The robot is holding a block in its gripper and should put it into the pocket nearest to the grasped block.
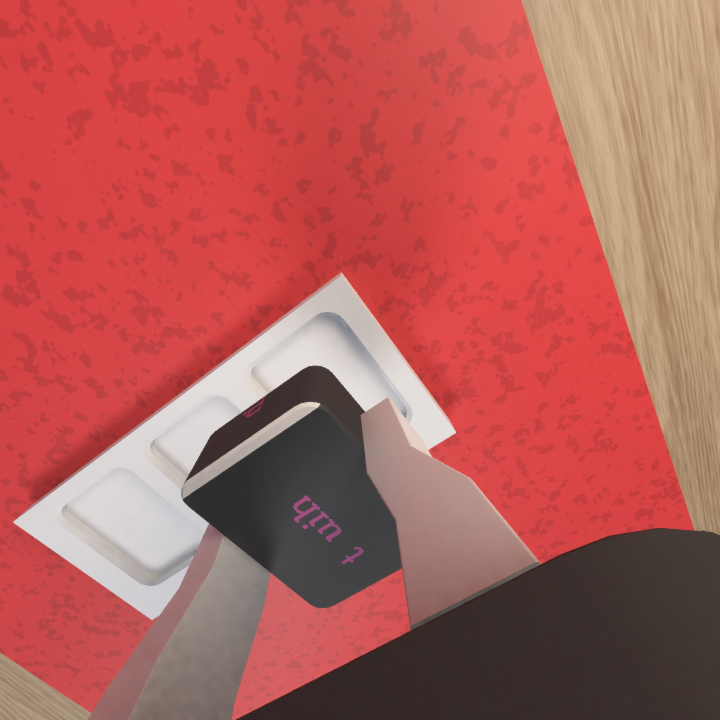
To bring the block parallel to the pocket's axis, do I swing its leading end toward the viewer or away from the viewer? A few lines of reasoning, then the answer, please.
Leading end at (321, 465)
20 mm back along its center line: (318, 516)
If it were straight, that would be at (316, 513)
The difference has a component of 2.2 px away from the viewer
At about 3.09 px/mm, that's 2.2 / 3.09 = 0.7 mm
Its tail end leans asin(0.7 / 20) = 2° that way, so its leading end points toward the viewer
=> away

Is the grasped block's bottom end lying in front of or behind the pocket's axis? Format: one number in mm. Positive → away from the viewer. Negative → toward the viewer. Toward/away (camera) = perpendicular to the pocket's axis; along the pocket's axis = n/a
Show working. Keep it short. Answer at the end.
Leading end at (321, 465), pocket at (331, 397)
Gap along the axis ≈ 43.6 mm
Pushed straight in, it lands at (327, 400)
Its miss has a component of 3.8 px away from the viewer
Scale that way ≈ 2.15 px/mm
Offset = 3.8 / 2.15 = 1.8 mm
=> +1.8

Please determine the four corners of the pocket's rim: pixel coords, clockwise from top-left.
(242, 375), (330, 310), (413, 417), (331, 470)

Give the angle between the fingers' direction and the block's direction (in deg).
0

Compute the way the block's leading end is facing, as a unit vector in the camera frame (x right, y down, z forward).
[-0.06, -0.38, 0.92]

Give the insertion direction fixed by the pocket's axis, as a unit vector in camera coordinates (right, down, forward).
[-0.04, -0.35, 0.94]
